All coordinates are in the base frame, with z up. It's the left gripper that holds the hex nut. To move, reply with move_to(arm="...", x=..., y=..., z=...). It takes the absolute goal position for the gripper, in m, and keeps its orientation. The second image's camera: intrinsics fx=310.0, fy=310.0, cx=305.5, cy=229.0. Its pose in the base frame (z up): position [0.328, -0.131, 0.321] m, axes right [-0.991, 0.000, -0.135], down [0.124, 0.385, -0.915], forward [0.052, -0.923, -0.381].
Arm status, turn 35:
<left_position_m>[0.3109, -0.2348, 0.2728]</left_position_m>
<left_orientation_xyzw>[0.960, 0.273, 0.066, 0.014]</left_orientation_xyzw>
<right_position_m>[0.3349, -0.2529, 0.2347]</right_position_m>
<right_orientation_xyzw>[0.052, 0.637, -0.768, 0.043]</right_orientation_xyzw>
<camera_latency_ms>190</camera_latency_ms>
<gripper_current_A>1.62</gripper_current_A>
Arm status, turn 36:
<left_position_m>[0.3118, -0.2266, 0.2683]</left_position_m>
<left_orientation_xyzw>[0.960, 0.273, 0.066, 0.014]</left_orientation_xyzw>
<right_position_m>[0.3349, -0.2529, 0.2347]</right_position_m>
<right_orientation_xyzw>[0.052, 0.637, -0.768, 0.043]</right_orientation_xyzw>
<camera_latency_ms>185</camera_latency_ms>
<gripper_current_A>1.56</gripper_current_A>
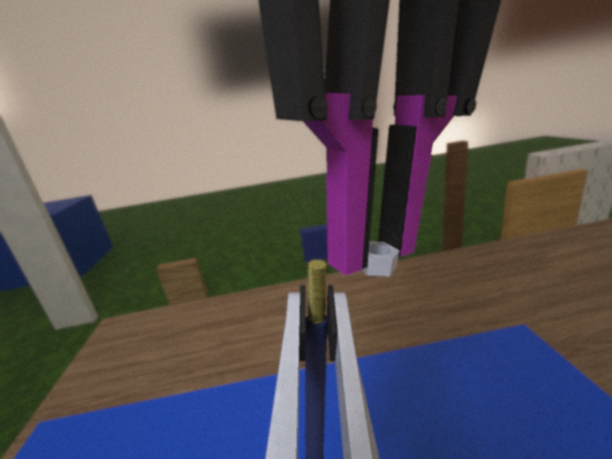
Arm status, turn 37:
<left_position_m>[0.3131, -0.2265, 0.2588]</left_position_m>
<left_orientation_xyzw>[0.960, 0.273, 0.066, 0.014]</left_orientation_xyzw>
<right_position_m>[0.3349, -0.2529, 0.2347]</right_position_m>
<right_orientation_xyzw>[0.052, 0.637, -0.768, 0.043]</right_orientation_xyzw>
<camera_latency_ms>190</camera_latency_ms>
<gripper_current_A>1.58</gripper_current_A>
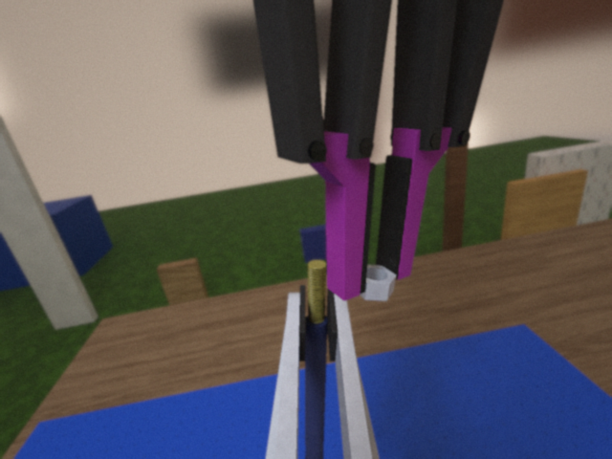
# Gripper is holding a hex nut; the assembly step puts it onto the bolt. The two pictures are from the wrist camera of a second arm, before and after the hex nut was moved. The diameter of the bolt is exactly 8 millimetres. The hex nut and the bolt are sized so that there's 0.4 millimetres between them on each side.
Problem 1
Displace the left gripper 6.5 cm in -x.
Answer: move_to(arm="left", x=0.2481, y=-0.2265, z=0.2588)
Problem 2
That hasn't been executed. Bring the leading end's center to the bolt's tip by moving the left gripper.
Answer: move_to(arm="left", x=0.3322, y=-0.2477, z=0.2605)
